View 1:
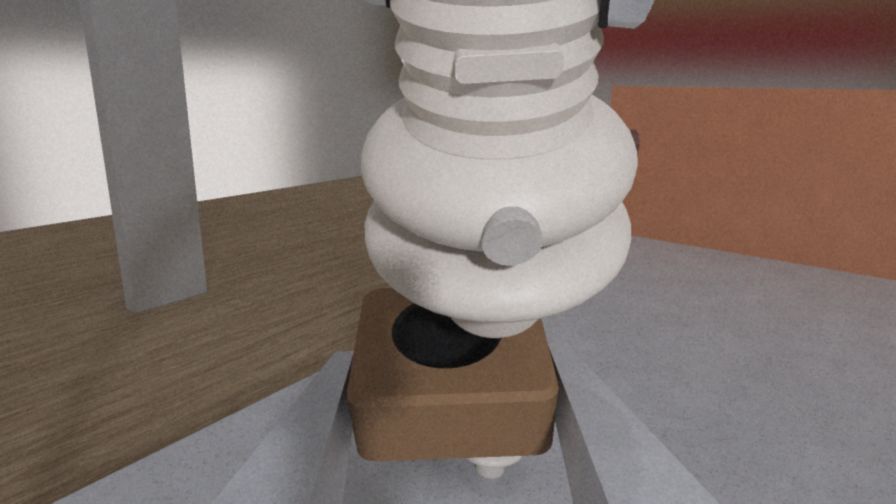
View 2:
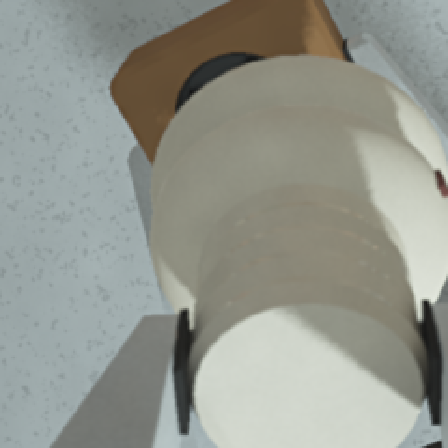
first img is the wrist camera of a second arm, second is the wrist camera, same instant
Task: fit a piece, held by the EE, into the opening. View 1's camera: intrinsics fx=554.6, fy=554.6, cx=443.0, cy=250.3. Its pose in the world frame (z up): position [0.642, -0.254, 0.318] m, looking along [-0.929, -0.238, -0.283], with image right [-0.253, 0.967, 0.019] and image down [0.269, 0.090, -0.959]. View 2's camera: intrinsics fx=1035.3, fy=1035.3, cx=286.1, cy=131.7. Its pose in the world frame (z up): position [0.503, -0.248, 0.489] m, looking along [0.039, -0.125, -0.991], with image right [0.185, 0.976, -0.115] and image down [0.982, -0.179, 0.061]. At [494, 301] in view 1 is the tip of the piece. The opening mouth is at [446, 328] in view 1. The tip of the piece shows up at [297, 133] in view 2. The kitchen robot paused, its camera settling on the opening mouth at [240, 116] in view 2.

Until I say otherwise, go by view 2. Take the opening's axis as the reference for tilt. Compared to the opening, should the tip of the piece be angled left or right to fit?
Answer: Right.

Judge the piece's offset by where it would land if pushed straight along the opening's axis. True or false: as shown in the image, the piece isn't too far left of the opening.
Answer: True

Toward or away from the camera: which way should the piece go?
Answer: Away from the camera

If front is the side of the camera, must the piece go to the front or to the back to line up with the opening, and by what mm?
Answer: To the back, 2.9 mm.

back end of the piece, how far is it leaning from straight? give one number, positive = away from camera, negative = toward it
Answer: +7.0°
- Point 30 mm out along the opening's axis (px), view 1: [442, 234]
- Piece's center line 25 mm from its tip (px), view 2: [300, 192]
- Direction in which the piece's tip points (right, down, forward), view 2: [-0.01, -0.46, 0.89]
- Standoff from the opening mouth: 0.0132 m
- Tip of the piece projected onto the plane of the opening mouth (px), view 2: [299, 113]
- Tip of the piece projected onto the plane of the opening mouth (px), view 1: [493, 340]

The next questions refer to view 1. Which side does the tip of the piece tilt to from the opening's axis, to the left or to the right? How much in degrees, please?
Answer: 0.6° right

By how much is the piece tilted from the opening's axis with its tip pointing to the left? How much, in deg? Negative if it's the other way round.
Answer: -0.6

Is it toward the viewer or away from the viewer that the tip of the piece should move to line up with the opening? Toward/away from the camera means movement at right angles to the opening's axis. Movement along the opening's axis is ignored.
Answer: Away
